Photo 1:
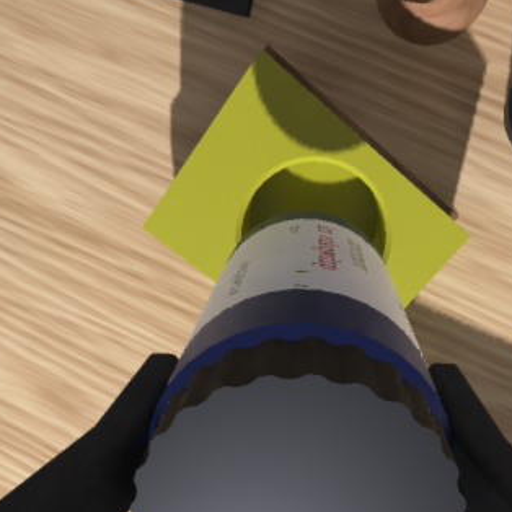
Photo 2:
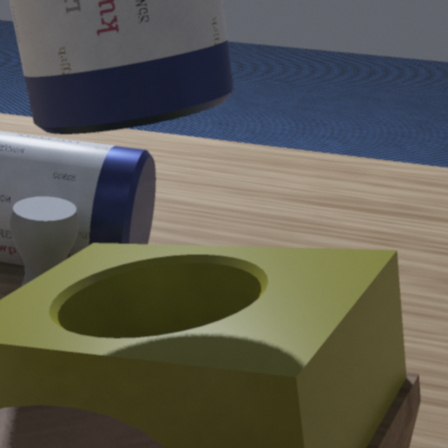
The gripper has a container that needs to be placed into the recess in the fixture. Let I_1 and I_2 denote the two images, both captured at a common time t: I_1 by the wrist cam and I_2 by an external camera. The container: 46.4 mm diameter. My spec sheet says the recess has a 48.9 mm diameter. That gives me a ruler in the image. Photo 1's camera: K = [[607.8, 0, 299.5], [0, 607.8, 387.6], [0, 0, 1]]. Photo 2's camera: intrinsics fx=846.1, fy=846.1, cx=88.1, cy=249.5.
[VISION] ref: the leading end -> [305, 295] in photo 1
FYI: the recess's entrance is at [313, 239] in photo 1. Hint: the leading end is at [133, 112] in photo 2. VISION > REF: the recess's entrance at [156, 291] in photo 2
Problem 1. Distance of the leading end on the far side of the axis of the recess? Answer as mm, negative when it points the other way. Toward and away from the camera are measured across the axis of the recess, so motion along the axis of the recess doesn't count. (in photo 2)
+6
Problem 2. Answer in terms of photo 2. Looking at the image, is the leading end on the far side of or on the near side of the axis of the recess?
Far side
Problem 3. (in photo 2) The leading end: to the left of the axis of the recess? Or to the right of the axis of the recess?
Right
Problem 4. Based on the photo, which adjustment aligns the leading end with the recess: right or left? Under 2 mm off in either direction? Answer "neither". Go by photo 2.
neither
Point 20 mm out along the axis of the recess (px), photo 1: [313, 253]
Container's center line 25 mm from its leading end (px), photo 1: [304, 327]
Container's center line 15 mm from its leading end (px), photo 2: [123, 47]
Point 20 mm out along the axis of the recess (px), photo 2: [143, 211]
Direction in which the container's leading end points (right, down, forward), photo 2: [0.18, 0.94, 0.28]
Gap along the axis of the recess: 42 mm
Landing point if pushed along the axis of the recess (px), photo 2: [161, 282]
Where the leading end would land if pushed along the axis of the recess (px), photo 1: [307, 257]
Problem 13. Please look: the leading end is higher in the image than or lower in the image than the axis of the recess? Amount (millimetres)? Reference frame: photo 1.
Lower, 6 mm
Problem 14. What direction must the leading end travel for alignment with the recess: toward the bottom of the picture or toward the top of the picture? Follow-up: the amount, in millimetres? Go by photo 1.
Up, 6 mm
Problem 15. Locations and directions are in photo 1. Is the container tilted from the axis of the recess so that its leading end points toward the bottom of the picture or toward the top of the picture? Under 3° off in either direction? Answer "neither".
neither
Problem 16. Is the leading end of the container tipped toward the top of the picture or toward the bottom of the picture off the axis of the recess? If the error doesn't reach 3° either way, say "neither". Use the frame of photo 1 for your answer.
neither
